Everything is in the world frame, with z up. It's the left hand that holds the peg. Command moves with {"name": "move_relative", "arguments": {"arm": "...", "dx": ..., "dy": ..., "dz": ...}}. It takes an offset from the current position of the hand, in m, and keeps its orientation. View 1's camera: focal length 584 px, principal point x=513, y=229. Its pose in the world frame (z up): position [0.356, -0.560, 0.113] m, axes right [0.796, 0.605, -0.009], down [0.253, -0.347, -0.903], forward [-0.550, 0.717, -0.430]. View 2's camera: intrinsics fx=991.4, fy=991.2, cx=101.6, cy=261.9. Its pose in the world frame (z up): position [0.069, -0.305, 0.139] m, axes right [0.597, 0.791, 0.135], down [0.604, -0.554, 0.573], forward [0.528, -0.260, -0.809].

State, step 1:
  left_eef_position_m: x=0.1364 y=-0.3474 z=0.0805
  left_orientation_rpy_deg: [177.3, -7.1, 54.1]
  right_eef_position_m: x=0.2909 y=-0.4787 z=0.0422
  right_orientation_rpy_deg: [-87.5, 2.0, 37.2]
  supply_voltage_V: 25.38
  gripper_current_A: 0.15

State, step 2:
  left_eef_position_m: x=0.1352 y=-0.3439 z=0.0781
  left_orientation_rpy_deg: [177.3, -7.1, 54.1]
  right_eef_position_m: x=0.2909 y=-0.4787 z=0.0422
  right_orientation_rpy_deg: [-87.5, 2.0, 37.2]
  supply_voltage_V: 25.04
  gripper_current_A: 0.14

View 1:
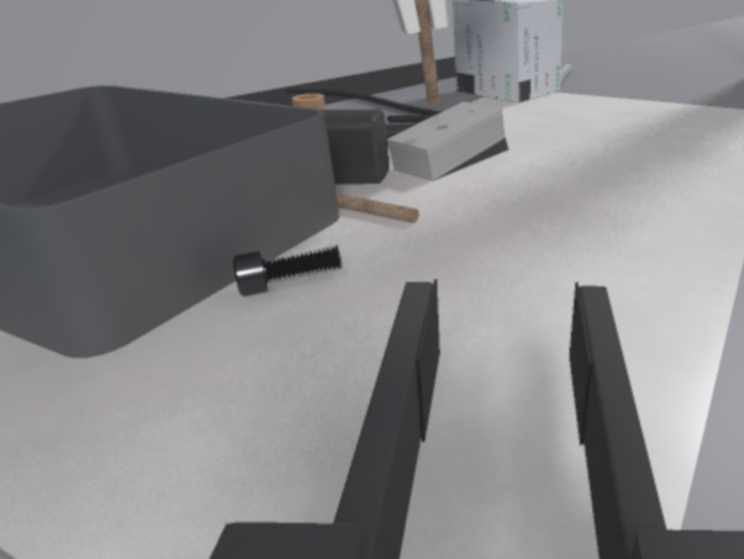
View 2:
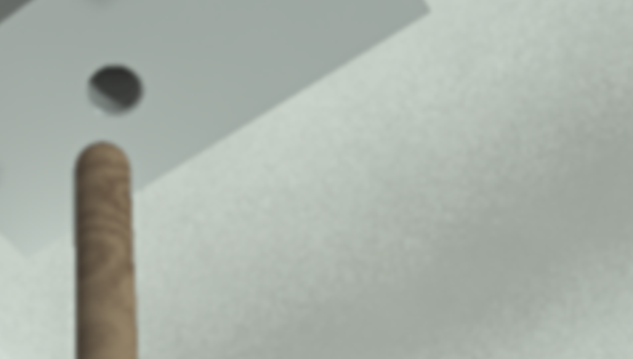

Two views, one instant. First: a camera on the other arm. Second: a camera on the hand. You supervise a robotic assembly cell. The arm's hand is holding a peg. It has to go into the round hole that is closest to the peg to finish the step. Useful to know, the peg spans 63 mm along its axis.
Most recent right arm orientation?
[-87.5, 2.0, 37.2]
